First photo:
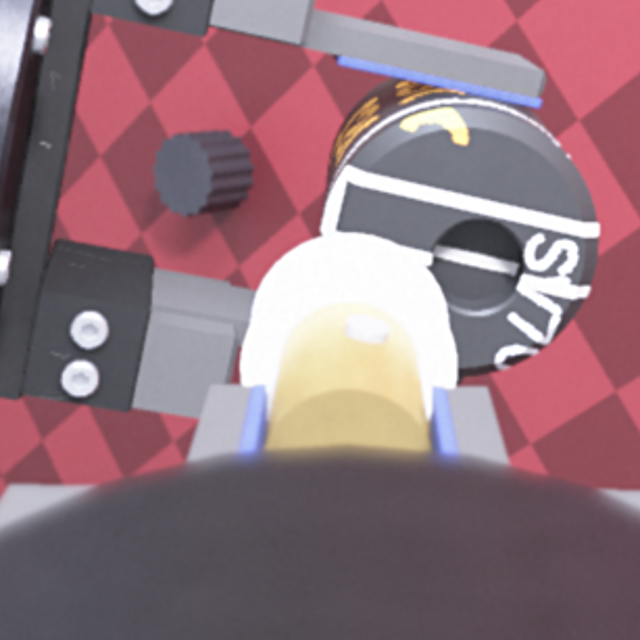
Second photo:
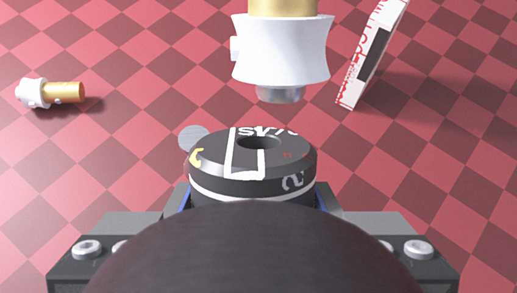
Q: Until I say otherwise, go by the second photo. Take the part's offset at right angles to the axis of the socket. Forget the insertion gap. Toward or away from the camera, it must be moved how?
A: Away from the camera

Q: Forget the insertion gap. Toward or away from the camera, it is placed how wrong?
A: Too much toward the camera

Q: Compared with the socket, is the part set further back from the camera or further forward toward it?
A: Further forward

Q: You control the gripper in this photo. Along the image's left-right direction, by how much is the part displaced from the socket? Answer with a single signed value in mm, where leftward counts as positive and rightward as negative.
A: -6 mm

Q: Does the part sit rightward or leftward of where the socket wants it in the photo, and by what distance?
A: Rightward, 6 mm

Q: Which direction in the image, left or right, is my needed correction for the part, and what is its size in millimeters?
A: Left, 6 mm
